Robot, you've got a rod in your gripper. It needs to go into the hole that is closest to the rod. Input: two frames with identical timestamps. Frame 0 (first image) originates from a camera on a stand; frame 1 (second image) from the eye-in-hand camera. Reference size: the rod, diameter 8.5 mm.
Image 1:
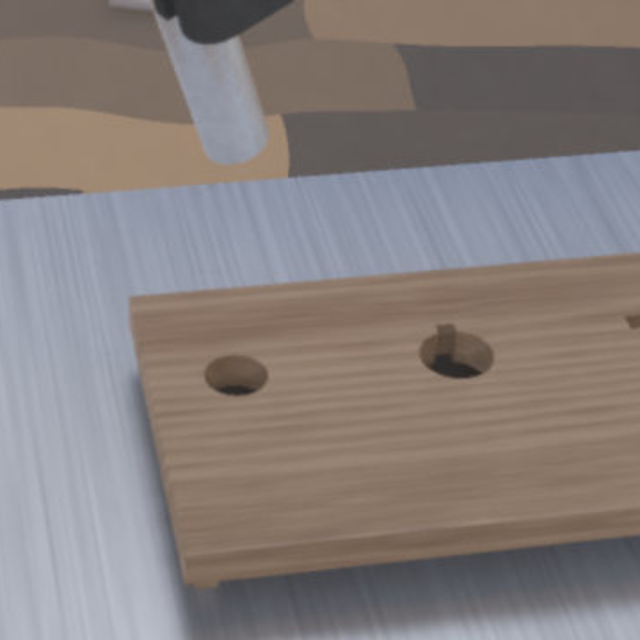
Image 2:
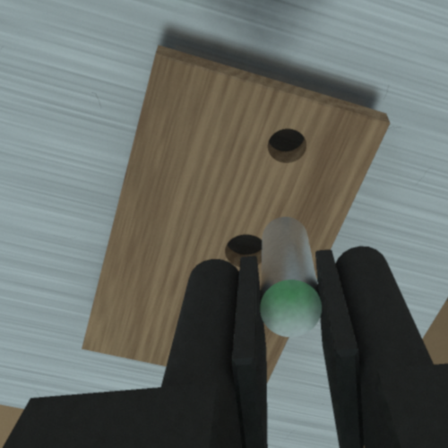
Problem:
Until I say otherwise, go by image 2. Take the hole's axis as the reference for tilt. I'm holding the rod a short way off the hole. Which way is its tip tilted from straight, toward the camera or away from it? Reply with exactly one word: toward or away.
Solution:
away
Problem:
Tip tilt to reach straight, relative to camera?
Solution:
19.3° toward the camera.
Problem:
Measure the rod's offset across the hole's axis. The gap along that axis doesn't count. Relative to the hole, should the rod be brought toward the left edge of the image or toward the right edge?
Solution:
It should be brought toward the right edge.
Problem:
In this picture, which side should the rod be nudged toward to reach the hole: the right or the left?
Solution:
It should be nudged toward the right.
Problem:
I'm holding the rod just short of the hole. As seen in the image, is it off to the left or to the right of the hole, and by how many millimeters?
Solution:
To the left, 2.2 mm
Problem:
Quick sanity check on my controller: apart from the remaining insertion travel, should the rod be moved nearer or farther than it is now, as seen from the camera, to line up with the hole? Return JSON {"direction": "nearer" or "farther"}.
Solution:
{"direction": "farther"}
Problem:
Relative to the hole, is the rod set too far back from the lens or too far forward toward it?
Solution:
Too far forward toward the lens, 2.4 mm.
